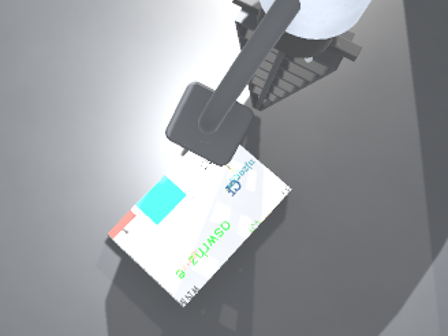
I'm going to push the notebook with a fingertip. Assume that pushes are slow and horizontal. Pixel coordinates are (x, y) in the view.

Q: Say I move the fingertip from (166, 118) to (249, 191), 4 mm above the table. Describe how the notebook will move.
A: It slides, and turns clockwise by about 35° (seen from above).
